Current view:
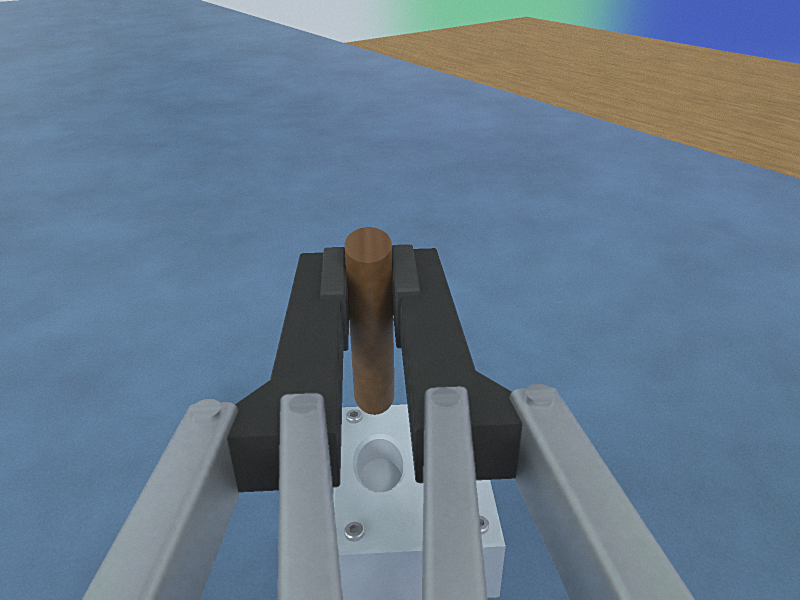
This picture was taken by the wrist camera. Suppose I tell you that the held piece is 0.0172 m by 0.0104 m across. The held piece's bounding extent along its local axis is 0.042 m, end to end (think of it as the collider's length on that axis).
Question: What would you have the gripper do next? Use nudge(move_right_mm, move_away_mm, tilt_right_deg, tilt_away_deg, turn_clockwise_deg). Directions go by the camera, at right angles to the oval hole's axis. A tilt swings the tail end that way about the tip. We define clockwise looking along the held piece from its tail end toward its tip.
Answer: nudge(0.7, -0.8, 0, 0, 0)
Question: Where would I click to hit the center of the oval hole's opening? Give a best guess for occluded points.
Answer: (379,461)
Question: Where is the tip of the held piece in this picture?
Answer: (374,391)
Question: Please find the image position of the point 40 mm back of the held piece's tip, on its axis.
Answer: (368,252)
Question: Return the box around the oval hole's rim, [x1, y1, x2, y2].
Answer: [356, 436, 403, 489]
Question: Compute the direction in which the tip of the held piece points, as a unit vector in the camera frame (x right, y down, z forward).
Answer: [0.02, 0.85, 0.53]
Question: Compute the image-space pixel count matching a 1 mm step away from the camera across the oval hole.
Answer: 2.7
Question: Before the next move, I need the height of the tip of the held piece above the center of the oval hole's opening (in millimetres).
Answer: 24.1 mm
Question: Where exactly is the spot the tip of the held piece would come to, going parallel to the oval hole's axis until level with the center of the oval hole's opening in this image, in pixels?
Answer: (377,459)
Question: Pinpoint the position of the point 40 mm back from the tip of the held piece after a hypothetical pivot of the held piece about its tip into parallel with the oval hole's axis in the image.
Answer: (368,252)
